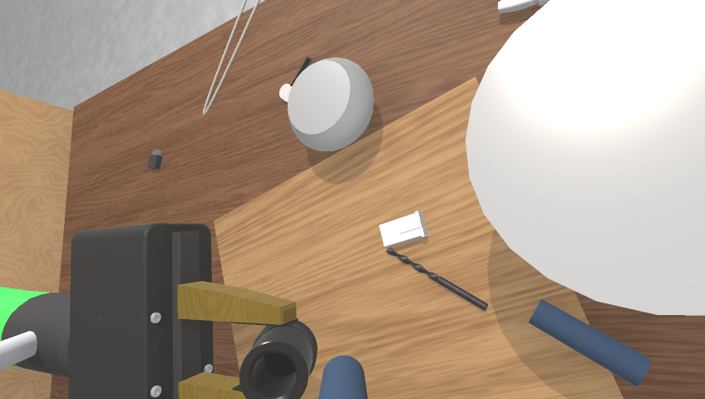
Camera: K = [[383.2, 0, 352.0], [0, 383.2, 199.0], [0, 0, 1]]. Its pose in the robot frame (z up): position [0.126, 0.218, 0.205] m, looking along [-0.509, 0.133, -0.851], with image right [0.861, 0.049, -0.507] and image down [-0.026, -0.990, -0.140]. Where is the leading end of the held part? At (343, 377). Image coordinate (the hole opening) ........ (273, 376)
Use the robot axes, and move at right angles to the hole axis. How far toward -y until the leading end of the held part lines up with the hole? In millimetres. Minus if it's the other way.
5.3

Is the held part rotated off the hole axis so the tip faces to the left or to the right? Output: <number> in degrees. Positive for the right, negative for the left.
1

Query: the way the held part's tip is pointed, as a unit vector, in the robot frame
[-0.52, 0.03, -0.85]

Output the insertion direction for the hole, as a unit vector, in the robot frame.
[-0.54, 0.03, -0.84]

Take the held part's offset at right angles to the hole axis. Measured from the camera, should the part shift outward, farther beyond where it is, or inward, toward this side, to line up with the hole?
Outward

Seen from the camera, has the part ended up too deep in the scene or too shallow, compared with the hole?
Too shallow

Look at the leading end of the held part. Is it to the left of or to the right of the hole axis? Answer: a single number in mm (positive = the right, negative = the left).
24.6
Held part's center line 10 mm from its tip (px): (343, 388)
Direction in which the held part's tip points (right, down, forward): [-0.02, 0.11, 0.99]
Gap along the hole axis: 12.6 mm
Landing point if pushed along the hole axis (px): (343, 364)
